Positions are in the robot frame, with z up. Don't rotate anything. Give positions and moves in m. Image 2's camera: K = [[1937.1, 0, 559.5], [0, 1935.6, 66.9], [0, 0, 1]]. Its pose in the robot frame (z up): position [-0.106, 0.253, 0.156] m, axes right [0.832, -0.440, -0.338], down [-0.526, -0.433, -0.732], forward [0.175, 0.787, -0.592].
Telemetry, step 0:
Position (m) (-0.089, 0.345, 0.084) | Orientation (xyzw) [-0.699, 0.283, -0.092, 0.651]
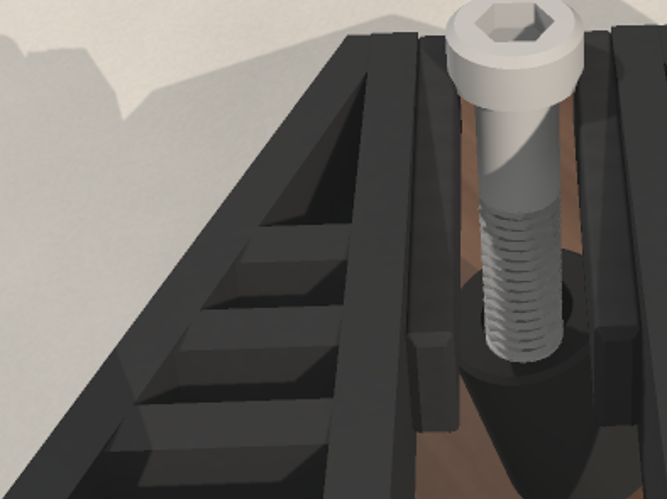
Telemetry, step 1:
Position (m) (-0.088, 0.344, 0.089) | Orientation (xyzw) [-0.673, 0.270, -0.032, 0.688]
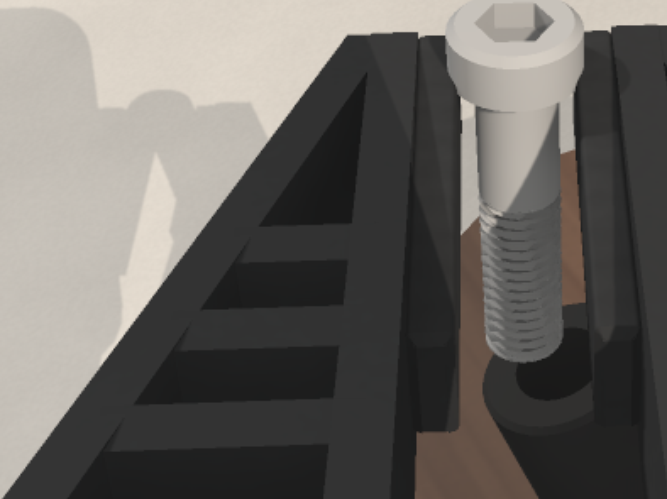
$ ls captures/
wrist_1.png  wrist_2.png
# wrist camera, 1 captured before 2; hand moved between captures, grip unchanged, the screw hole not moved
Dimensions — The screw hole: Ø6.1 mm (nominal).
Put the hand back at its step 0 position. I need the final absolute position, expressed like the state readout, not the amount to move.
(-0.089, 0.345, 0.084)
